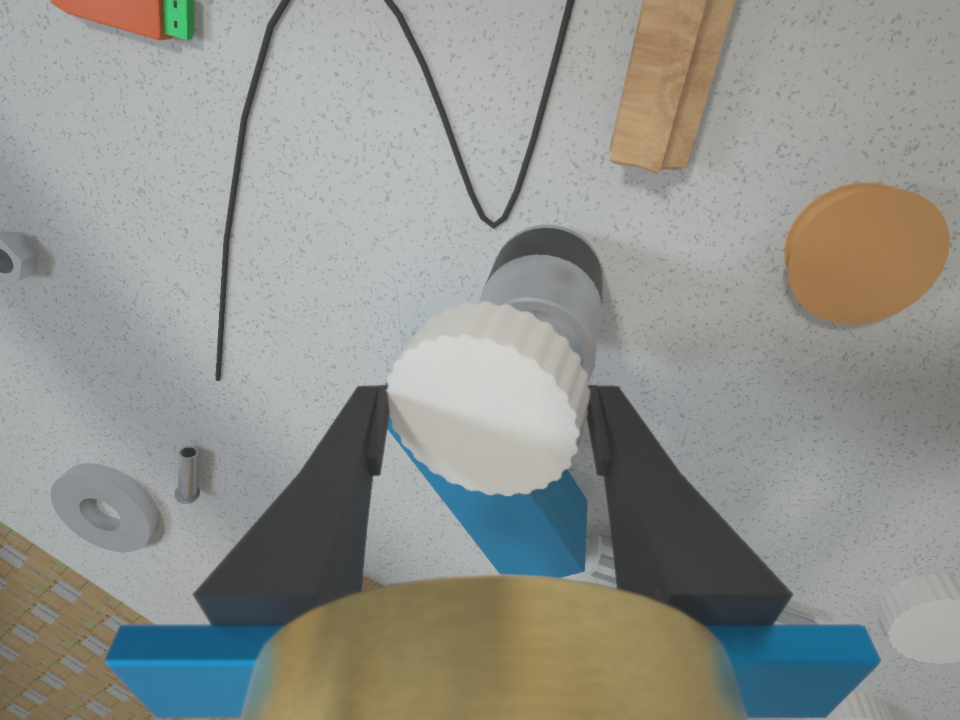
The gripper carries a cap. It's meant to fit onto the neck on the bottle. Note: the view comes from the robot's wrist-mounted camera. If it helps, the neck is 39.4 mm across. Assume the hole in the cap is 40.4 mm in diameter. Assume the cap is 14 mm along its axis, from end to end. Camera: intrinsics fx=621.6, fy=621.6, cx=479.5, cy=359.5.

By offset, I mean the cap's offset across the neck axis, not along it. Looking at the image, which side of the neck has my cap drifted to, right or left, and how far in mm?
Left, 7.1 mm
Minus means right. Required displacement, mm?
-7.1 mm
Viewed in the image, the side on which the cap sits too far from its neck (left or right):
Left
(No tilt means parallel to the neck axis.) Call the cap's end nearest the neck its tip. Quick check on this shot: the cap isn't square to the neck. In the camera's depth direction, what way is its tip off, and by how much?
Toward the camera, 5°
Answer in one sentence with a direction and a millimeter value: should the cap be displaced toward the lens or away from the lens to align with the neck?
It should be displaced 14.7 mm away from the lens.
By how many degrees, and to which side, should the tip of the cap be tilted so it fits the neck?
7° to the left
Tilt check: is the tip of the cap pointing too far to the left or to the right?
right
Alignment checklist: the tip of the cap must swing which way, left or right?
left
